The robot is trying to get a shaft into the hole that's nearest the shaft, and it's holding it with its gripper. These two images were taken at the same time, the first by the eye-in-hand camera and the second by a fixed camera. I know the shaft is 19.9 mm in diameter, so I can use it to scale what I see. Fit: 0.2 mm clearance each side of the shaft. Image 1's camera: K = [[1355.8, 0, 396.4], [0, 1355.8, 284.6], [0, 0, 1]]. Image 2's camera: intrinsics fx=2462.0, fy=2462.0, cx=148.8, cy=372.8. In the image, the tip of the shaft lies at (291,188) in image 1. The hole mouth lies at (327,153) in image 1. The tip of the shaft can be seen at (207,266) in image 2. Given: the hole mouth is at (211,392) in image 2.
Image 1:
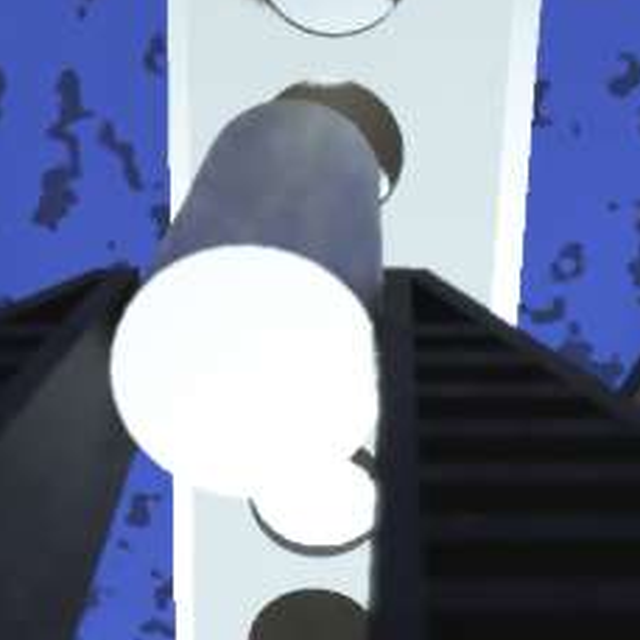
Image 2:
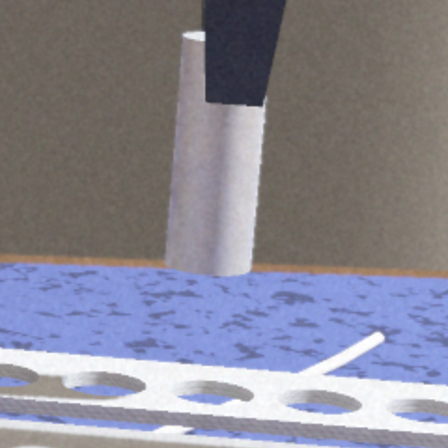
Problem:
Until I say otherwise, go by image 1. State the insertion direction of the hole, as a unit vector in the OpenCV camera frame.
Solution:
[0.00, -0.33, 0.94]

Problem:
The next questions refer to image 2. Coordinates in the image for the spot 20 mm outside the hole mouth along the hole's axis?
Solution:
(218,310)

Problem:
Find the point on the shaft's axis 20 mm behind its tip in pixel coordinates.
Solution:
(214,181)

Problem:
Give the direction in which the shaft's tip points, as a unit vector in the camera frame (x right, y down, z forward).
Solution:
[-0.08, 0.96, 0.26]

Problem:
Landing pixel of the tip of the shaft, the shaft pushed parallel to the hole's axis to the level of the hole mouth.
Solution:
(196,394)

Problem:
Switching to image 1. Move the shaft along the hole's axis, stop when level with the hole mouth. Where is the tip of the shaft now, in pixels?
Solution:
(309,126)

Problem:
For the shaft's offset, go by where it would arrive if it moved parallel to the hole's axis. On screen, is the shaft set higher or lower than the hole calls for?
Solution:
higher

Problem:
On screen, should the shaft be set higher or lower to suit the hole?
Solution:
lower

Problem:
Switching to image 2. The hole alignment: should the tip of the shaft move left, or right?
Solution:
right

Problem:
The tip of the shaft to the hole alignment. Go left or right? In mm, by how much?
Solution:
right, 3 mm
